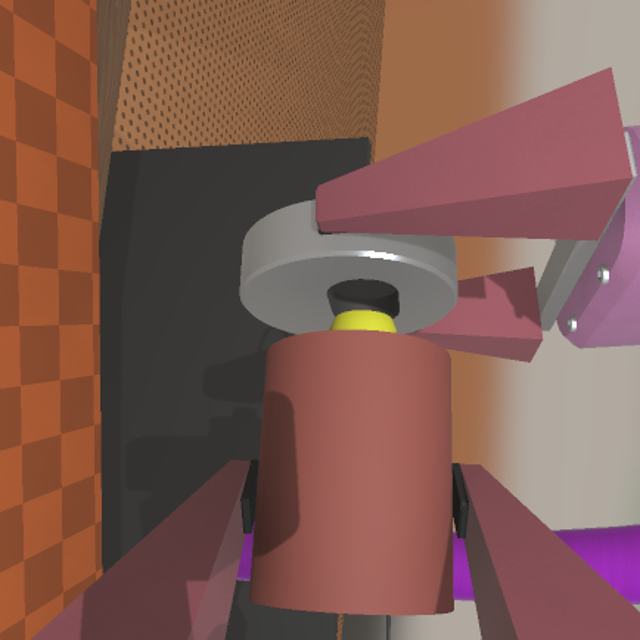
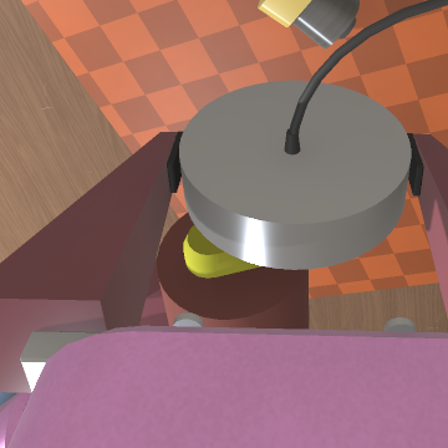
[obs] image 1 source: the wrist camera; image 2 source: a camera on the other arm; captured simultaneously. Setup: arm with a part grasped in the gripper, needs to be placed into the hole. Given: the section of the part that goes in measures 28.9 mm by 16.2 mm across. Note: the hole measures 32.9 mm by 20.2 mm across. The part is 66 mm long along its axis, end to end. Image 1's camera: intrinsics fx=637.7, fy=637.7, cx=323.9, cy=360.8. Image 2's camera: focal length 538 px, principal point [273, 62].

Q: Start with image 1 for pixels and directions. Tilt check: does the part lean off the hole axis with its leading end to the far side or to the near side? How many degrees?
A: Near side, 2°
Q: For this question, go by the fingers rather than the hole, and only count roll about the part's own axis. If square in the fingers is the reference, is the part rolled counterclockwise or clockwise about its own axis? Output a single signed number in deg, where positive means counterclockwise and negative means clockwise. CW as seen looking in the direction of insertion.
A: -11
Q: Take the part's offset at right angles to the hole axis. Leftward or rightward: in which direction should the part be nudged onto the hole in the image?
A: Rightward
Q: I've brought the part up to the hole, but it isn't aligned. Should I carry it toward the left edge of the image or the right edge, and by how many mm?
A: The right edge, 1 mm
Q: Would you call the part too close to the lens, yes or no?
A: Yes
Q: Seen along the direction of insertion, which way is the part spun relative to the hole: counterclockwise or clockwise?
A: It's spun clockwise.
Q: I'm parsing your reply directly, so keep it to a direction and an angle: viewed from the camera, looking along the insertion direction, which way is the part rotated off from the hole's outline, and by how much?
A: clockwise 16°
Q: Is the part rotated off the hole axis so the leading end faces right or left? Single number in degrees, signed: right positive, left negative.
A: 1
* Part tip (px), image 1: [358, 327]
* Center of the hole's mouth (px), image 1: [364, 303]
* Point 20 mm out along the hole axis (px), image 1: [364, 369]
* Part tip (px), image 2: [230, 231]
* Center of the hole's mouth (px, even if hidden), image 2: [292, 194]
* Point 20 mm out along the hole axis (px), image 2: [292, 244]
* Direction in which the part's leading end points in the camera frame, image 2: [-0.04, -0.86, -0.50]
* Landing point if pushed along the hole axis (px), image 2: [227, 193]
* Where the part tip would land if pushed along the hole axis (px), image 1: [359, 275]
